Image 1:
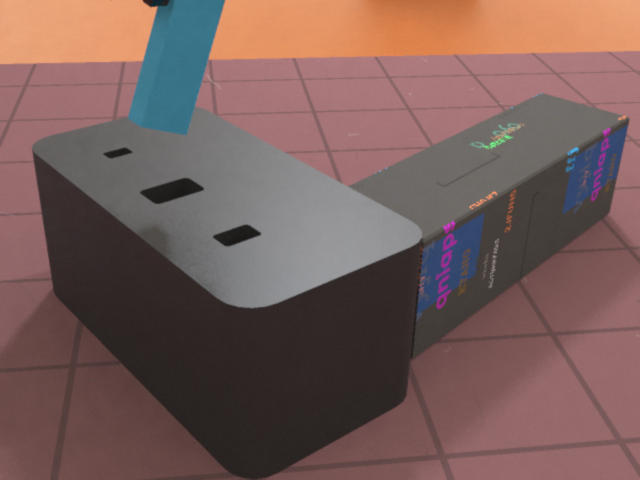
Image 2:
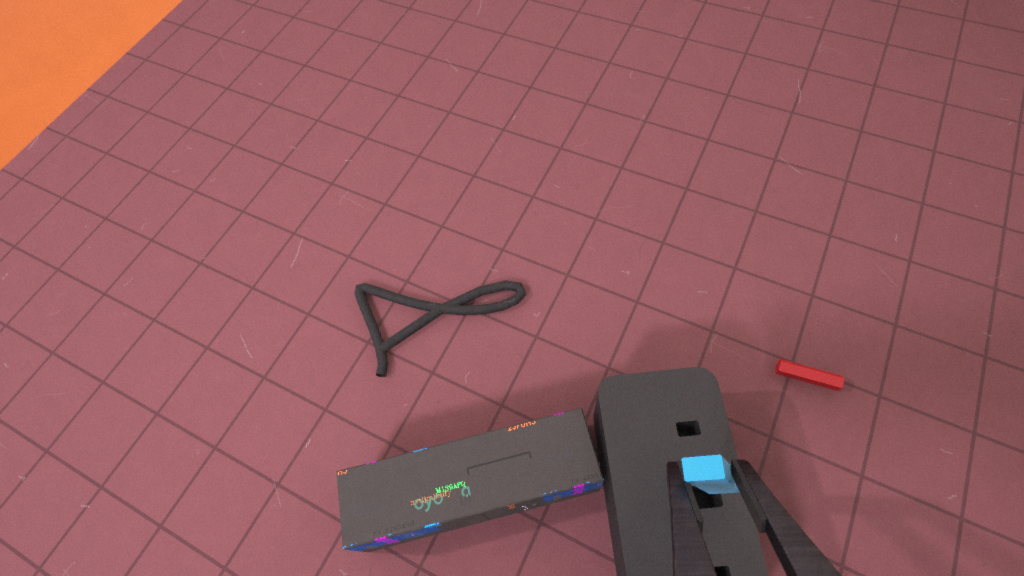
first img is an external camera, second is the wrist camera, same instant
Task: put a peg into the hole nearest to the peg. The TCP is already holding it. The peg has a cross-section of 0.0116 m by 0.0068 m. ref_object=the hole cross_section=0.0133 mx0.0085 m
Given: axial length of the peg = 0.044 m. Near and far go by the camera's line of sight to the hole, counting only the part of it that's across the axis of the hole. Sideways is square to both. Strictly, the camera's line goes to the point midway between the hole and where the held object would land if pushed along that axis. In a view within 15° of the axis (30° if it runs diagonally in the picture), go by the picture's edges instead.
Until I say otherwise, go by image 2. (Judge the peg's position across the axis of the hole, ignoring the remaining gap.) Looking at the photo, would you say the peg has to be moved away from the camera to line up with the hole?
No
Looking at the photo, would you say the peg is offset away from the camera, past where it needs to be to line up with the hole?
Yes
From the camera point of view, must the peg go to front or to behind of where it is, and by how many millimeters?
To front, 4.4 mm
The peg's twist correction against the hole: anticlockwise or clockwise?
The twist correction is anticlockwise.
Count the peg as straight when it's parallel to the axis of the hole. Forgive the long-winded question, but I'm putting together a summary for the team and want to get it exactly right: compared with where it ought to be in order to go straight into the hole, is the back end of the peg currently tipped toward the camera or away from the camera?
Toward
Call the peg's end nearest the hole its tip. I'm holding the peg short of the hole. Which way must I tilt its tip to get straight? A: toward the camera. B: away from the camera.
A
